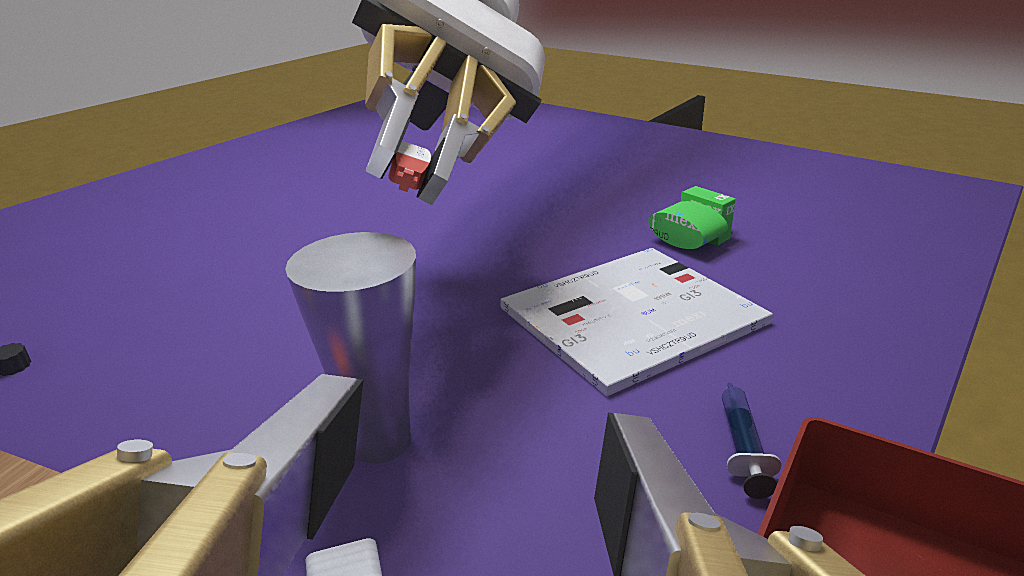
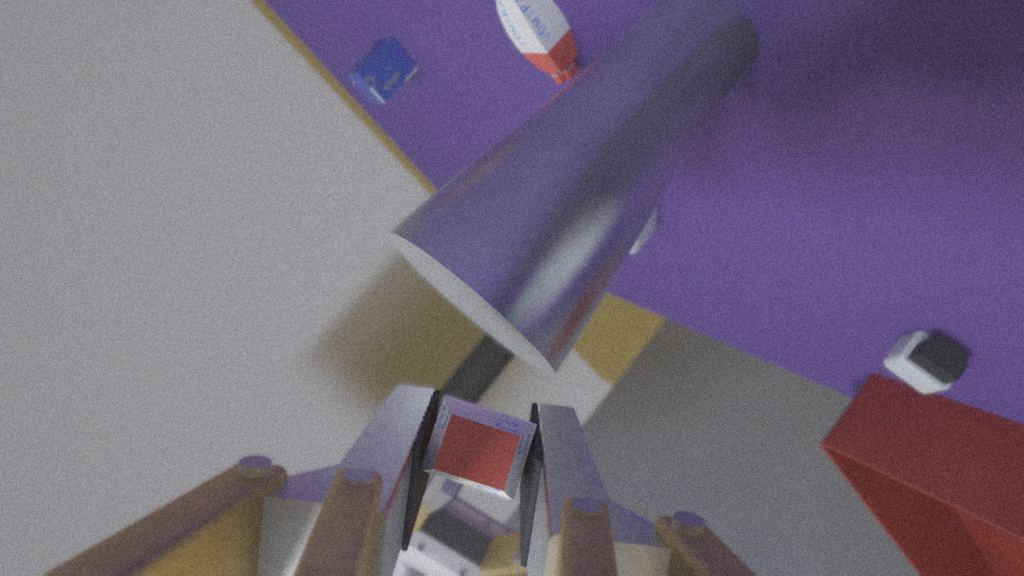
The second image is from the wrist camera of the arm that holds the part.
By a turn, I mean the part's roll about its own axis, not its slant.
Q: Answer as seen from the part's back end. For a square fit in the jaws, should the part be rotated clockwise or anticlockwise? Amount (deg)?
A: anticlockwise, 10.0 deg
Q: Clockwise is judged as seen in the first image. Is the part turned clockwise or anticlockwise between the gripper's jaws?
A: anticlockwise
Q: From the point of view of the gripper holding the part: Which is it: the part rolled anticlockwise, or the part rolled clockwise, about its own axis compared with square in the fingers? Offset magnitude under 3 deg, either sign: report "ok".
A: clockwise
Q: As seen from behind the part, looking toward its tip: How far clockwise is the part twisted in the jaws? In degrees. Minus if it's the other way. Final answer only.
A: 10.0
